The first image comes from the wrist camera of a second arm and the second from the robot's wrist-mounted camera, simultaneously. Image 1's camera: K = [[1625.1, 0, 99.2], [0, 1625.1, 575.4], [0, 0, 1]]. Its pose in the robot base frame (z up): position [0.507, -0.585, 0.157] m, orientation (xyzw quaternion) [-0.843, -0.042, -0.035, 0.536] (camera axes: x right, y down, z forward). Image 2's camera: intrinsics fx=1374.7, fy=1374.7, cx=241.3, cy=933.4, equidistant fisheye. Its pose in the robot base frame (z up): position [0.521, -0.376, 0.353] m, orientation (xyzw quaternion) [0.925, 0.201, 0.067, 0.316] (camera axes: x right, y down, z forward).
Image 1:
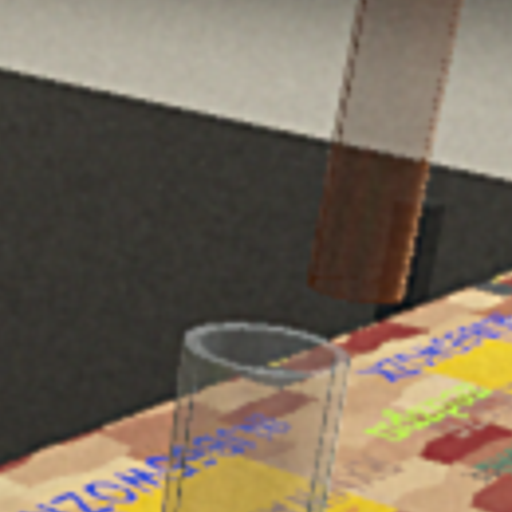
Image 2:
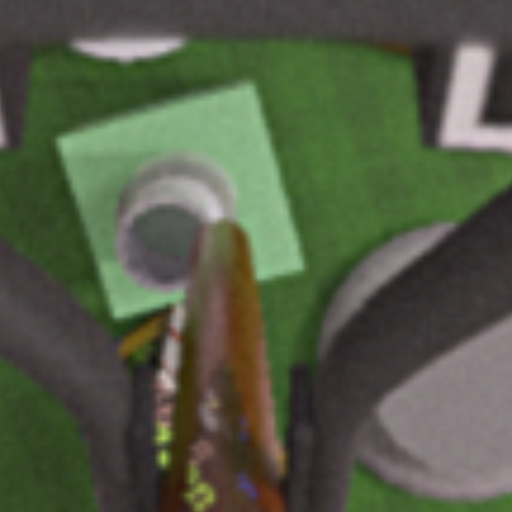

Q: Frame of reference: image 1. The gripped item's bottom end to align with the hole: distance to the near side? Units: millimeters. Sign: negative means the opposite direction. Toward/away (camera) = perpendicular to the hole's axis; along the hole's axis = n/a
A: 5
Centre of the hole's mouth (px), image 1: (267, 349)
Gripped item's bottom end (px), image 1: (353, 289)
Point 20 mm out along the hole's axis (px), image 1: (296, 159)
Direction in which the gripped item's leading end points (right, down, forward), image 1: [-0.12, 0.90, 0.43]
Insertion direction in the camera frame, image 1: [-0.10, 0.90, 0.42]
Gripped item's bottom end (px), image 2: (222, 247)
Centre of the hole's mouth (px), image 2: (166, 244)
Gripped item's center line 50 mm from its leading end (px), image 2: (222, 307)
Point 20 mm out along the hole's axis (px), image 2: (160, 263)
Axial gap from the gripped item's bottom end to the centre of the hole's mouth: 6 mm
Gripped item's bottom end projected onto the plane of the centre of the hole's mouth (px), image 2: (222, 242)
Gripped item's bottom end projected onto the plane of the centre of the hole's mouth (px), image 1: (344, 346)
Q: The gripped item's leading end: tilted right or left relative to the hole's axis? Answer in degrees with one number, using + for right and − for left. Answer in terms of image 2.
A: -1
